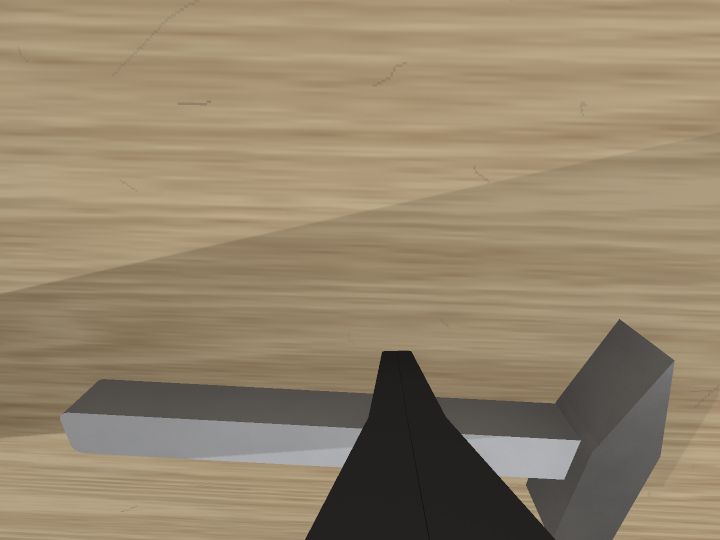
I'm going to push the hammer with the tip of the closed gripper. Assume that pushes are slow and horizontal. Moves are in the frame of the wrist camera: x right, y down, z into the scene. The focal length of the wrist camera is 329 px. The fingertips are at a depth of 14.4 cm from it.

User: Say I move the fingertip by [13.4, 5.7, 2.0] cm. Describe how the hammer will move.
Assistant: It slides, and turns clockwise by about 40° (seen from above).

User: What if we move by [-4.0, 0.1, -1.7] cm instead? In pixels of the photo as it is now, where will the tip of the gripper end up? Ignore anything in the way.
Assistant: [298, 369]
